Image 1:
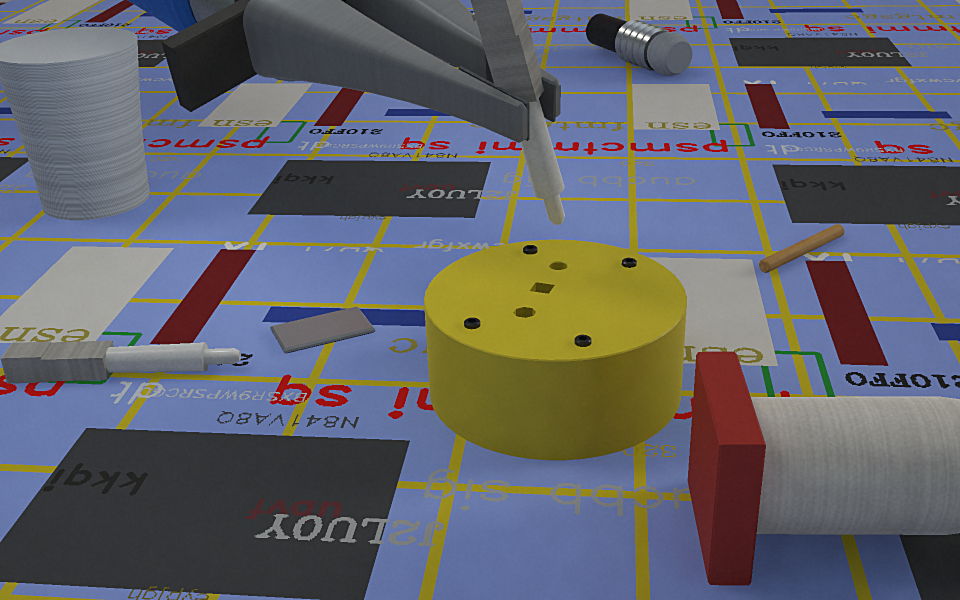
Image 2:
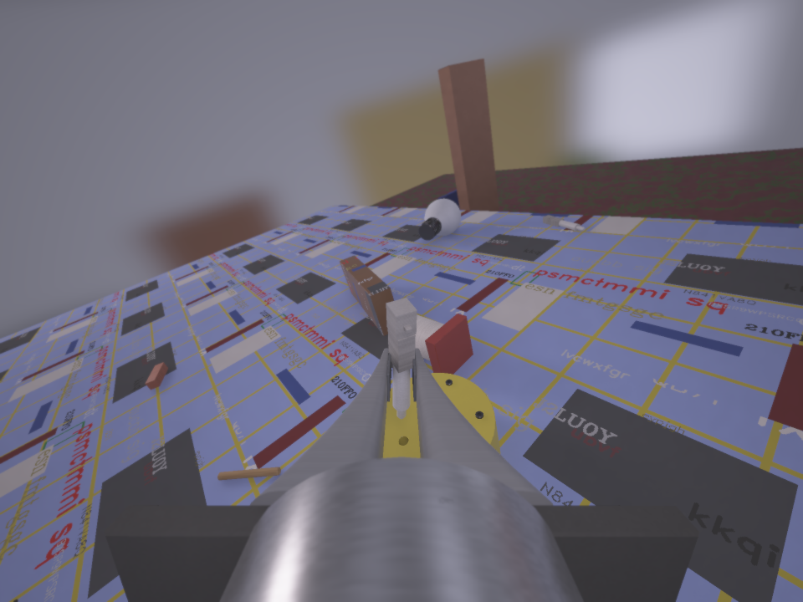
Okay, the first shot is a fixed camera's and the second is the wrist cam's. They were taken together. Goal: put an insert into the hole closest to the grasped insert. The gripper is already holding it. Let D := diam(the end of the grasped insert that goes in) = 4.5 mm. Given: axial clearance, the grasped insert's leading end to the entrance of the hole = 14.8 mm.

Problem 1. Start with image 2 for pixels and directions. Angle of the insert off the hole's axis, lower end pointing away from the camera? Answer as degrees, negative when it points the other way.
10
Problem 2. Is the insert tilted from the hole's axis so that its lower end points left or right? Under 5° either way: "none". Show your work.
Lower end at [401, 416]
50 mm back along its center line: [401, 340]
If it were straight, that would be at [372, 336]
The difference has a component of 25.0 px right
At about 2.45 px/mm, that's 25.0 / 2.45 = 10.2 mm
Its top leans asin(10.2 / 50) = 12° that way, so its lower end points left
So: left
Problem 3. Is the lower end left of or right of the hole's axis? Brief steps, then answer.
Lower end at [401, 416], hole at [403, 440]
Gap along the axis ≈ 14.8 mm
Pushed straight in, it lands at [408, 435]
Its miss has a component of 6.3 px right
Scale that way ≈ 1.97 px/mm
Offset = 6.3 / 1.97 = 3.2 mm
So: right
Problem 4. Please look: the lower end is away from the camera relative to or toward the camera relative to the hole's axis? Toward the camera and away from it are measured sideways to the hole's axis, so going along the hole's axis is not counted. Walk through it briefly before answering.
Image 2: lower end at [401, 416], hole at [403, 440]
Image 1: lower end at [558, 221], hole at [558, 265]
Let g be the gap along the axis, d the offset away from image 2's camera, and s the offset to the right in image 2
s ≈ 3.2 mm
In image 2 it looks 10.4 mm out along the axis: 0.63 g + 0.78 d - 0.01 s = 10.4
In image 1 it looks 11.8 mm out along the axis: 0.9 g - 0.19 d - 0.39 s = 11.8
Solving: g = 14.8 mm, d = 1.4 mm
So: away
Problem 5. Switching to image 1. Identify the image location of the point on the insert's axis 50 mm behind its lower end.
[510, 52]
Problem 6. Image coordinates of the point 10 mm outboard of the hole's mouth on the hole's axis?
[558, 232]
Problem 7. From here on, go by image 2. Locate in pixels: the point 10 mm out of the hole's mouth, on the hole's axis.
[398, 427]
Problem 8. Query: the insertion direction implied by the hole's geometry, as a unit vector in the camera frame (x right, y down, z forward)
[0.24, 0.84, 0.48]
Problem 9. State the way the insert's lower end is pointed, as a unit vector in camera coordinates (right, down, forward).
[0.00, 0.82, 0.58]
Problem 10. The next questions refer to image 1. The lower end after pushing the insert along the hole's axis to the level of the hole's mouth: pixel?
[558, 271]
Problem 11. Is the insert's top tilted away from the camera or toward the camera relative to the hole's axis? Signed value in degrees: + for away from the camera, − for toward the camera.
-7
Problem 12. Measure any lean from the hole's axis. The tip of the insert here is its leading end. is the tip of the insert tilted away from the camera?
yes
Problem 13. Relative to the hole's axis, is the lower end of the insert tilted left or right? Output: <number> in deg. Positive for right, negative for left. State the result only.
14
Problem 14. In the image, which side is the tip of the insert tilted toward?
Right
